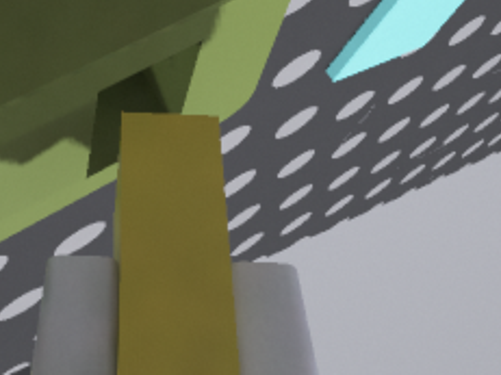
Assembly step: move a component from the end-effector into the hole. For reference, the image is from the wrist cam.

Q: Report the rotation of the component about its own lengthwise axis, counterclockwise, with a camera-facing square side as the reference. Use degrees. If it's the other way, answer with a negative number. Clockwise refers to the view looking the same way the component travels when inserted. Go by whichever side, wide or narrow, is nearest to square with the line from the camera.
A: -5
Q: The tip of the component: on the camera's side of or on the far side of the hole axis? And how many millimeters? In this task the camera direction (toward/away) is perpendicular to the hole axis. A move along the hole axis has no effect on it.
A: 0.4 mm to the camera's side
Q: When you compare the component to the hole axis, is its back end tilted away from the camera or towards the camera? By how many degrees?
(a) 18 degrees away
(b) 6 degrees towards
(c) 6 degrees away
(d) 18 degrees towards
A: d
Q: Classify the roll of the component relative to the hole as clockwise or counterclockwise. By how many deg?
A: 0 degrees
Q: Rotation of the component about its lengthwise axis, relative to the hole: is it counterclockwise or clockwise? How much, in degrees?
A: 0 degrees
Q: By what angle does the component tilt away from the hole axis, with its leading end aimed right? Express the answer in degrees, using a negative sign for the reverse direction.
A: +26
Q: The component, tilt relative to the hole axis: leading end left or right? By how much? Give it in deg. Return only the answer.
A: 26 degrees right
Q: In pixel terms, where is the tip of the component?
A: (163, 167)
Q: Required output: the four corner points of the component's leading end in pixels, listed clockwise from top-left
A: (121, 112), (218, 115), (200, 216), (114, 213)
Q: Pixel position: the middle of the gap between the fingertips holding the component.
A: (167, 296)
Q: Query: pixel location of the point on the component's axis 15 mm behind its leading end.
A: (166, 286)
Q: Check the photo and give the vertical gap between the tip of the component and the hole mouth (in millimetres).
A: 7.9
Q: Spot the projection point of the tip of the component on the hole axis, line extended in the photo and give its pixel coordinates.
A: (169, 164)
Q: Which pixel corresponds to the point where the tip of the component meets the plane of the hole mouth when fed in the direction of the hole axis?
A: (135, 115)
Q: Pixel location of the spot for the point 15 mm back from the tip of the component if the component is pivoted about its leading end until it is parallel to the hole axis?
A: (224, 277)
